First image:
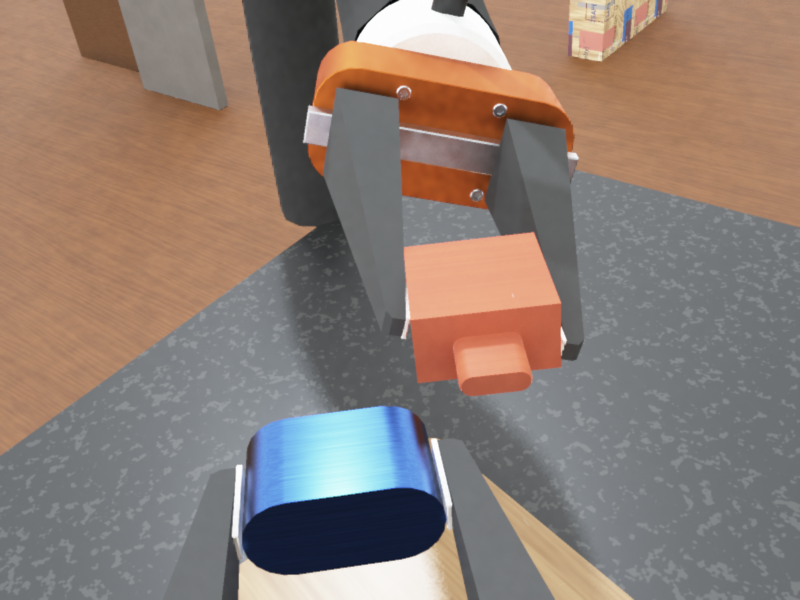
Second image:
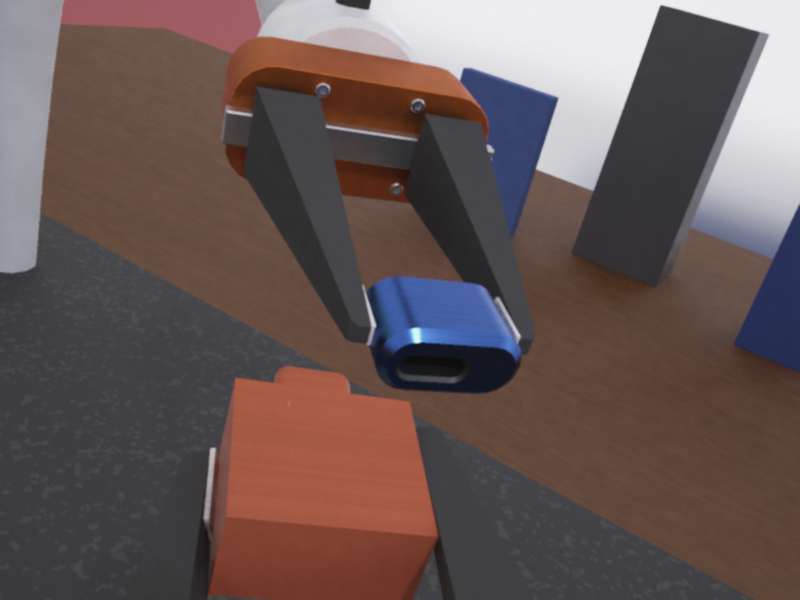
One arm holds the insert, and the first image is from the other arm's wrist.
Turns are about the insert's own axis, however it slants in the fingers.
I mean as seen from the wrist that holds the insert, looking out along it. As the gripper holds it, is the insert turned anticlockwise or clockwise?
Clockwise
